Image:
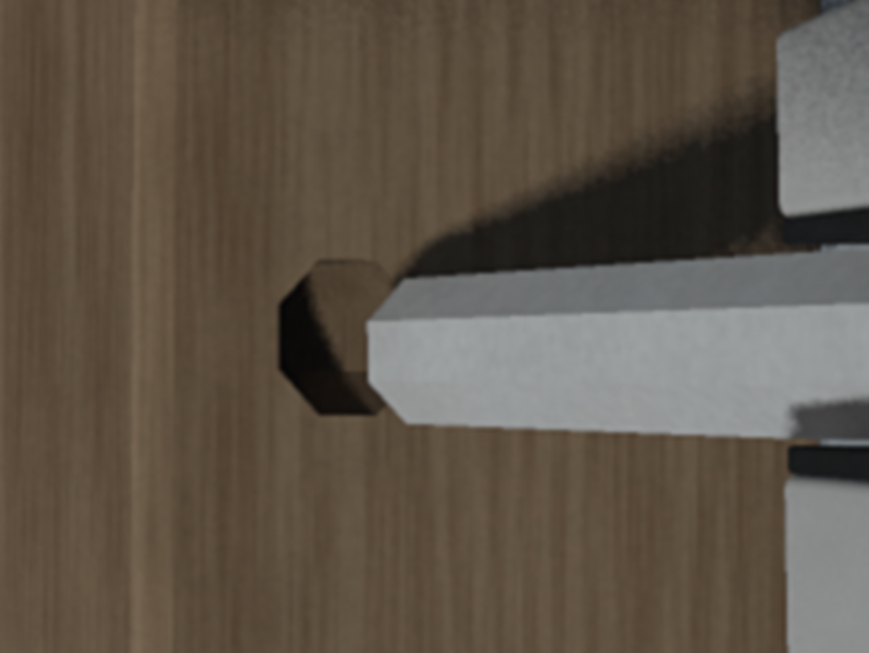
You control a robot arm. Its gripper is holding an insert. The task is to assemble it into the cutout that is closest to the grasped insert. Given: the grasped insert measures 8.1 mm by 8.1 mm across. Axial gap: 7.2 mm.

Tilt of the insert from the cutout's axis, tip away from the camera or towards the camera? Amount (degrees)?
0°

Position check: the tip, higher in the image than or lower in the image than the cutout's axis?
lower

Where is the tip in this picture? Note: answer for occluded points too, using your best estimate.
(425,351)

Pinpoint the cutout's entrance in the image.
(348,337)

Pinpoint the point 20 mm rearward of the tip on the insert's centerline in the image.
(665,347)

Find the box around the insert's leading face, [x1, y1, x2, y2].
[371, 290, 478, 411]

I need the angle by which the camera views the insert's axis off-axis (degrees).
33

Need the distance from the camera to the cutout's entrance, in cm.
14.3 cm

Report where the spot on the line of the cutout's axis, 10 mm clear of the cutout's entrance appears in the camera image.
(446,335)

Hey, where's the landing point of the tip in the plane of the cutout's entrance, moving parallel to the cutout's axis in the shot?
(355,352)

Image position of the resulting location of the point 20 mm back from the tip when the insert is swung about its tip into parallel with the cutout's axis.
(665,347)
